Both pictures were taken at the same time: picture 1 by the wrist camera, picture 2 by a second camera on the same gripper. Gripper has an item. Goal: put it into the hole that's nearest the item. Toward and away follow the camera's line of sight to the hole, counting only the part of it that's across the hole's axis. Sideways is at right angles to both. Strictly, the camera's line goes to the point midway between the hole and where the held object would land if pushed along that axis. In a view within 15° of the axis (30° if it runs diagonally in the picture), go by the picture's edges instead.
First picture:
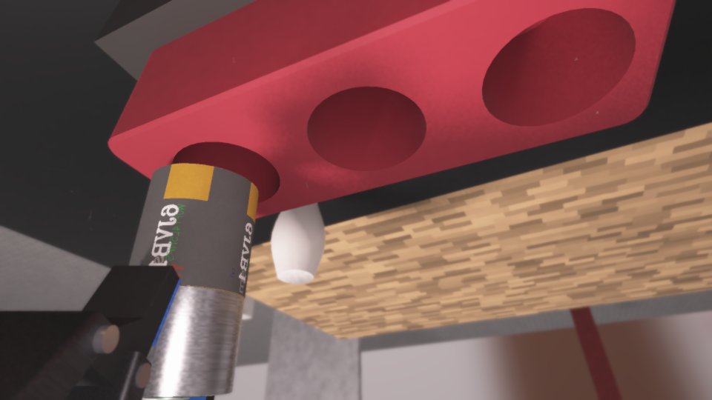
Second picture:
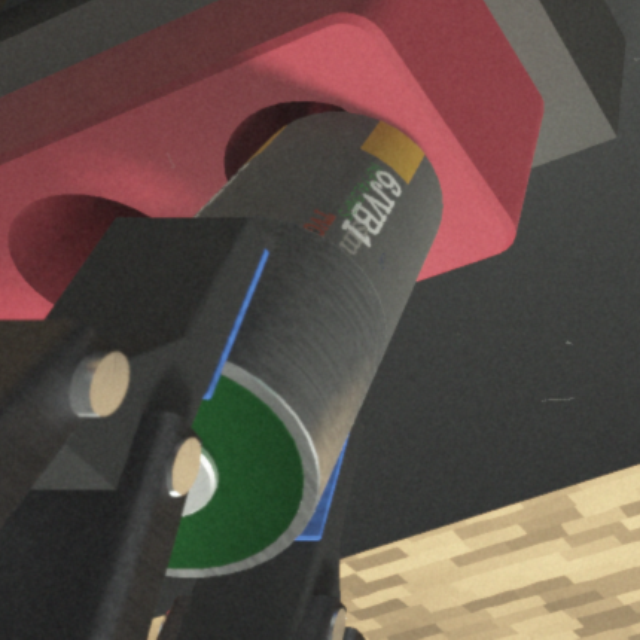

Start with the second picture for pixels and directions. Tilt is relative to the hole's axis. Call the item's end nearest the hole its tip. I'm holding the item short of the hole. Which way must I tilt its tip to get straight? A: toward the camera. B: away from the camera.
A
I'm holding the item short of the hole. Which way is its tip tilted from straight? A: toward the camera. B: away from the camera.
B
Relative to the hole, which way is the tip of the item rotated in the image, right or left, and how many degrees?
Right, 4 degrees
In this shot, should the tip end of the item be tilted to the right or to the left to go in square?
It should be tilted to the left.
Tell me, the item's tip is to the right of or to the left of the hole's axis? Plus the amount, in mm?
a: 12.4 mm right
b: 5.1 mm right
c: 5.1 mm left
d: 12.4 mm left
b
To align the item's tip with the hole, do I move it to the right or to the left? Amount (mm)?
5.1 mm left
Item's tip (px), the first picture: [207, 186]
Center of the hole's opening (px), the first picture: [227, 177]
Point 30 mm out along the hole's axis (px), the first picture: [209, 258]
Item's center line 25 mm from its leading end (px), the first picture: [193, 260]
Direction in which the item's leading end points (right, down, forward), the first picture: [0.02, -0.92, 0.40]
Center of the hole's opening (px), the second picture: [323, 182]
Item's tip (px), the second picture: [349, 197]
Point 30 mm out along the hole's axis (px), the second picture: [253, 307]
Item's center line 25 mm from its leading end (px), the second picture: [293, 279]
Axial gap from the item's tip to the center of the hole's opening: 4.1 mm
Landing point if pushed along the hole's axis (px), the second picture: [356, 182]
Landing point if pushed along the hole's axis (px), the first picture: [210, 176]
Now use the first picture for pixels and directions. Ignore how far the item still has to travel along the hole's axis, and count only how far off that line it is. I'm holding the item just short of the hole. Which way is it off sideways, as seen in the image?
Left.
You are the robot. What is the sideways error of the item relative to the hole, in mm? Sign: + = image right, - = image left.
-5.4 mm
